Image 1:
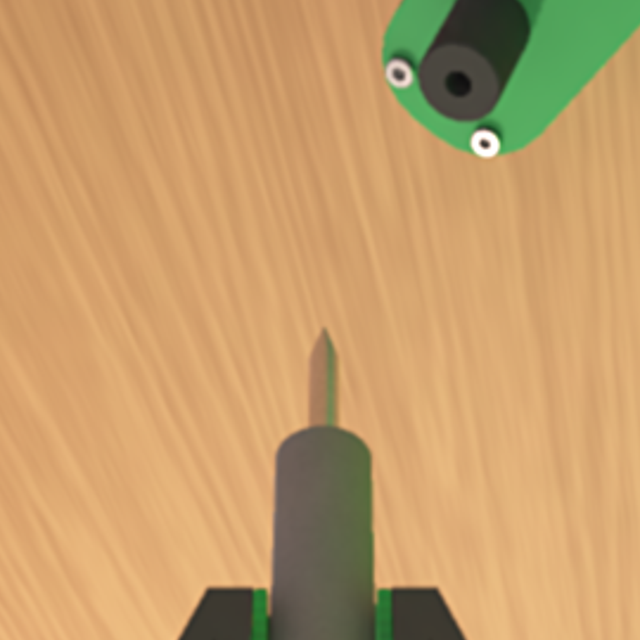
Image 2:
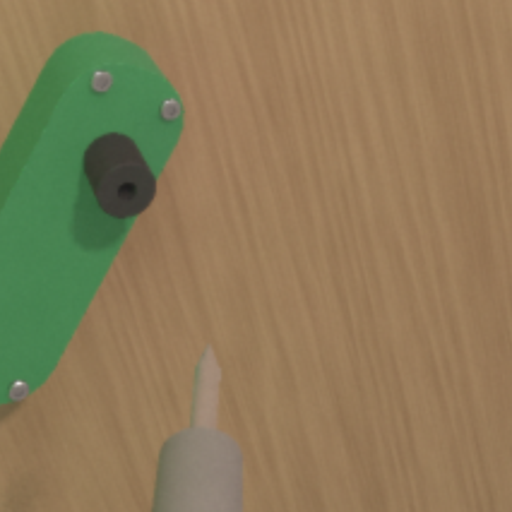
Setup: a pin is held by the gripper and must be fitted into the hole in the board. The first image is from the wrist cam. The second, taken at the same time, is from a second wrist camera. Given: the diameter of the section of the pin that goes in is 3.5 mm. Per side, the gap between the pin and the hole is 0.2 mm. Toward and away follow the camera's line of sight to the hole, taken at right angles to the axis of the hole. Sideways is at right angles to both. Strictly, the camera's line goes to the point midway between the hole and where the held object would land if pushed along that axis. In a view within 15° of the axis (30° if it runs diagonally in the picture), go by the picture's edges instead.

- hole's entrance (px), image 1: [458, 84]
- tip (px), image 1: [324, 328]
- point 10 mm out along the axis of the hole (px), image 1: [434, 126]
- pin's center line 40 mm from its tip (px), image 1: [322, 597]
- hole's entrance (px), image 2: [127, 191]
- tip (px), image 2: [208, 345]
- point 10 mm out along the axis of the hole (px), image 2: [140, 216]
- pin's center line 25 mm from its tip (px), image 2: [198, 485]
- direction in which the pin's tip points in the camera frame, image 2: [0.00, -0.33, 0.95]
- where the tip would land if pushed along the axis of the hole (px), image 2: [129, 188]
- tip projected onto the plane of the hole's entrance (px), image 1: [455, 88]
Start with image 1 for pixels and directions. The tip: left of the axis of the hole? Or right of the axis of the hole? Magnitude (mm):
left, 0.1 mm
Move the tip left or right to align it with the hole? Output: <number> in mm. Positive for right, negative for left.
0.1
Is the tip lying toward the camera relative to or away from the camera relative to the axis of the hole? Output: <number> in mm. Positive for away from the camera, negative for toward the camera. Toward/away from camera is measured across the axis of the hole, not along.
0.8
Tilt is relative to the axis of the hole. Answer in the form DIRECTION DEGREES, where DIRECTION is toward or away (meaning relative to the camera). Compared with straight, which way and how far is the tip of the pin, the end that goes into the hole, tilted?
away 9
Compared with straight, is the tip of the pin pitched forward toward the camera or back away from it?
The tip is pitched back away from the camera.
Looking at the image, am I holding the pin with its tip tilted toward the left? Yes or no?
Yes
